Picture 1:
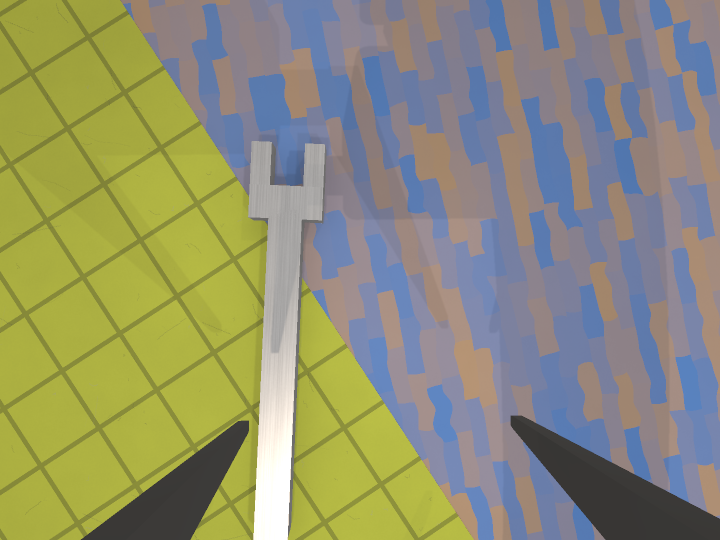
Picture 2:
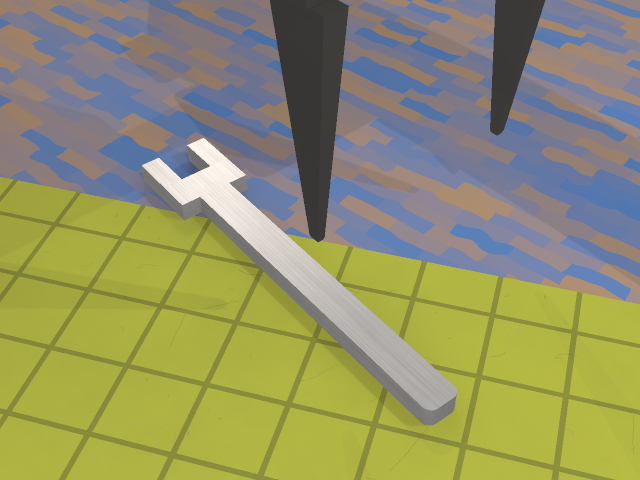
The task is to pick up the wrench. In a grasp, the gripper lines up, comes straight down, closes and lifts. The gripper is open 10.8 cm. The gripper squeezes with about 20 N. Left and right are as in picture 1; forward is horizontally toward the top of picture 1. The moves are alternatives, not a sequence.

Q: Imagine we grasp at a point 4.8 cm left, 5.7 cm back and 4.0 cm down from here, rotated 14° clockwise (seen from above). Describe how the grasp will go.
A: It swings in the fingers, since they grip too far from its center of mass.

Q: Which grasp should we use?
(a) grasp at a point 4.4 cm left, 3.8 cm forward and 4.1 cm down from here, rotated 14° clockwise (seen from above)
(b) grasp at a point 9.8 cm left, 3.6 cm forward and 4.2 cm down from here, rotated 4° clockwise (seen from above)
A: (a)

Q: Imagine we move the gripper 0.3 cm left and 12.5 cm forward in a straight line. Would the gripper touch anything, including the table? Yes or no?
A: No

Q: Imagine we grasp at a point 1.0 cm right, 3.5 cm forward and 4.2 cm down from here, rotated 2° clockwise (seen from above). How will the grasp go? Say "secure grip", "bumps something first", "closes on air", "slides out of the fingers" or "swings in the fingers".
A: bumps something first

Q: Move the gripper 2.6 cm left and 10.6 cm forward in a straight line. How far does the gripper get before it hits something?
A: All the way
